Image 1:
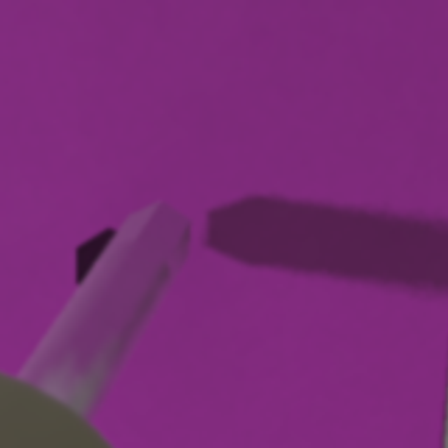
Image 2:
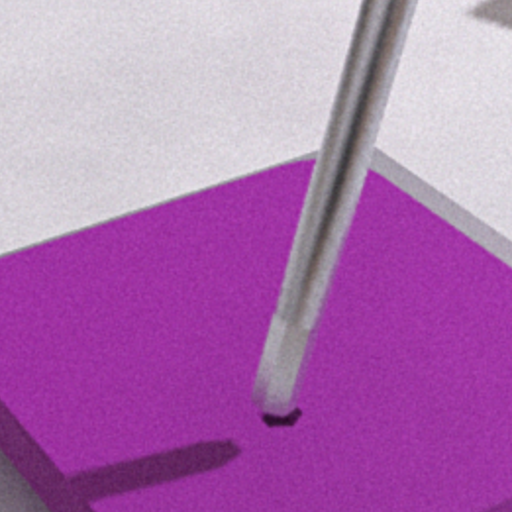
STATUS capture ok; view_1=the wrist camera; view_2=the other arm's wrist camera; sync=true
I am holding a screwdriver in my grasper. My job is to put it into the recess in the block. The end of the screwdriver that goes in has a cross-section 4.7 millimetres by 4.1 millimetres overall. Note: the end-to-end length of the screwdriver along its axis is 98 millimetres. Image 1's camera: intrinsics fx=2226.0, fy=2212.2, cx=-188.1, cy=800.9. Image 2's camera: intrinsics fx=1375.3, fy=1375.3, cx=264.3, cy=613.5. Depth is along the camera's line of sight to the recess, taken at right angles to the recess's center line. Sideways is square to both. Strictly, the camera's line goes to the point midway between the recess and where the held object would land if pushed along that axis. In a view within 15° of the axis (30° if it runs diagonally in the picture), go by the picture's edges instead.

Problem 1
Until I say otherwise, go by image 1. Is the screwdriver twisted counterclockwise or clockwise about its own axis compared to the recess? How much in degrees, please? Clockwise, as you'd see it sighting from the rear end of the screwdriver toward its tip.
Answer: clockwise, 3°
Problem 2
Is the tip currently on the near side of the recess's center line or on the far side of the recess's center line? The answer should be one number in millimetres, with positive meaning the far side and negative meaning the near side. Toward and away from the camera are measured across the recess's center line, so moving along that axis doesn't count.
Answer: -1
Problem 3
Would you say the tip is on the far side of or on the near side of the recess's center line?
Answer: near side
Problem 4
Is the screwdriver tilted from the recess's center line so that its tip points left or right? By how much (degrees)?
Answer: right, 16°
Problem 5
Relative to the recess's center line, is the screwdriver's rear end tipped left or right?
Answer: left
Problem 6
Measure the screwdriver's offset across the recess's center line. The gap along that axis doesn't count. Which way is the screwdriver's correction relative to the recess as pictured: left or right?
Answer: Left
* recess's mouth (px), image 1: (108, 263)
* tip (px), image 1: (159, 234)
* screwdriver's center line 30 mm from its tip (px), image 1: (66, 381)
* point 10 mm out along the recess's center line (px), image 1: (129, 303)
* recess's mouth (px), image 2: (279, 413)
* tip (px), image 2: (271, 406)
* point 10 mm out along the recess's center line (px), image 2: (279, 335)
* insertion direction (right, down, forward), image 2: [0.01, 0.69, 0.72]
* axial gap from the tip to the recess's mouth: 4 mm
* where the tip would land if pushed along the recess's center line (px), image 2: (271, 436)
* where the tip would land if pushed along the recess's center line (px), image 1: (150, 220)
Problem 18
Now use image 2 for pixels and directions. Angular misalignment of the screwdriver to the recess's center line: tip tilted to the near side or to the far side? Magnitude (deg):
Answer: near side, 11°
